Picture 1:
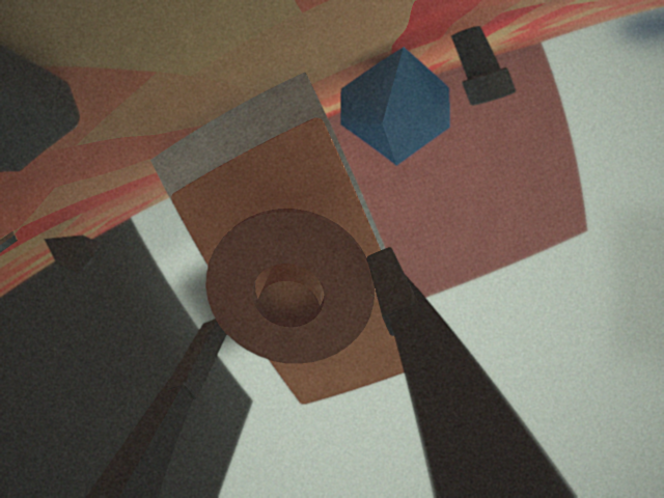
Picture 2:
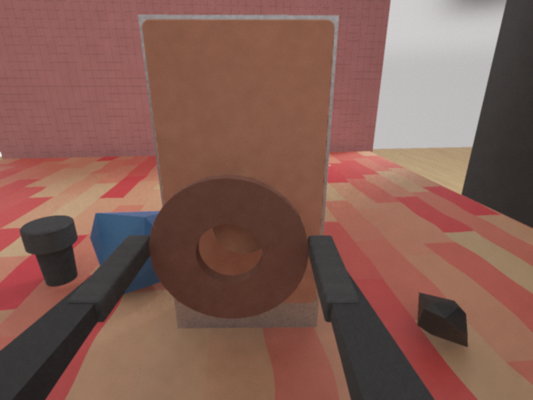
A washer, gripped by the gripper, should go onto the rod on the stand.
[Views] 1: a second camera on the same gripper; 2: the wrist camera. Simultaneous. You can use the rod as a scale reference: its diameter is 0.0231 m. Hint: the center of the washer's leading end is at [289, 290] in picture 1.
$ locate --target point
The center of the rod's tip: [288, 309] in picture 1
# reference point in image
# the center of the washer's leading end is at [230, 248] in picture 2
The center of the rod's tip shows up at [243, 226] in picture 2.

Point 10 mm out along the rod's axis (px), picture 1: [284, 324]
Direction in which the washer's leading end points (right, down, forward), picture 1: [0.00, -0.34, 0.94]
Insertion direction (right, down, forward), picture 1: [0.01, -0.35, 0.94]
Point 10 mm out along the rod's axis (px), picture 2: [241, 239]
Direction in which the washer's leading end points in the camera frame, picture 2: [0.00, -0.34, 0.94]
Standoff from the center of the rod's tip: 2 mm
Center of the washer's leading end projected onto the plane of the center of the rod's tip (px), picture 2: [231, 245]
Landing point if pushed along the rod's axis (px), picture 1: [290, 287]

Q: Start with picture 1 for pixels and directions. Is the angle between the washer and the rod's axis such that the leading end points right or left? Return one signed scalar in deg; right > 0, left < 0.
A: -1

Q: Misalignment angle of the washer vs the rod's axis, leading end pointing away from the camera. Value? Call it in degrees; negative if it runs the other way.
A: 0

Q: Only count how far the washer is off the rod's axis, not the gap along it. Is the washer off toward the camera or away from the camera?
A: toward the camera

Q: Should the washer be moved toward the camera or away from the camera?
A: away from the camera
